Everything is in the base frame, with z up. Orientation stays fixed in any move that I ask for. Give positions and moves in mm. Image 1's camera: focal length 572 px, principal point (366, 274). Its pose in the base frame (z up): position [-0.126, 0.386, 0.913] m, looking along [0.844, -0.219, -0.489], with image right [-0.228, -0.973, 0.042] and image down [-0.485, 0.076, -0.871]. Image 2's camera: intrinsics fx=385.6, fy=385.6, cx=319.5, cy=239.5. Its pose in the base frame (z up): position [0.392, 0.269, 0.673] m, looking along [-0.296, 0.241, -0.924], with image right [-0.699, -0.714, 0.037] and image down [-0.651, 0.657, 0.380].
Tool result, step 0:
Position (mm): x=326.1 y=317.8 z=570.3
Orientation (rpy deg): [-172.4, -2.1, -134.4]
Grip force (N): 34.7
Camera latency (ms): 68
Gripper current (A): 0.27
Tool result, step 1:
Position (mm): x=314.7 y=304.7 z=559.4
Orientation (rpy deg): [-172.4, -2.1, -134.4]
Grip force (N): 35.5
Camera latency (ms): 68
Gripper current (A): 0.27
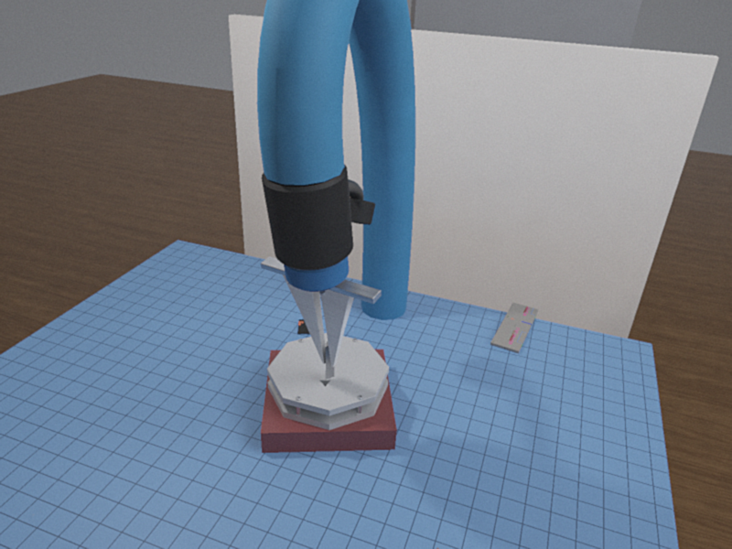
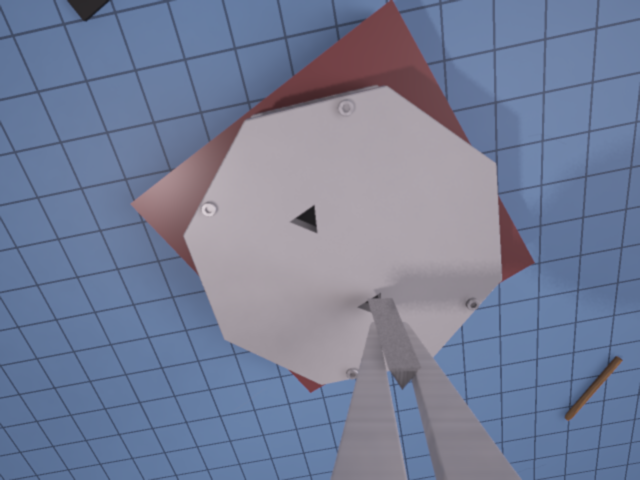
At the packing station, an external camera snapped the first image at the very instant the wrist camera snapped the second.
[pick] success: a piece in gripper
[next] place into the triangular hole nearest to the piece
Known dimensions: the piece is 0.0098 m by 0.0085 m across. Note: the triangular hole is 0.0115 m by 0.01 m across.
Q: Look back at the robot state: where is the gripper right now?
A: x=314.7 y=304.7 z=559.4
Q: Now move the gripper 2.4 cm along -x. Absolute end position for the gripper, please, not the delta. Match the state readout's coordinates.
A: x=290.7 y=304.7 z=559.4
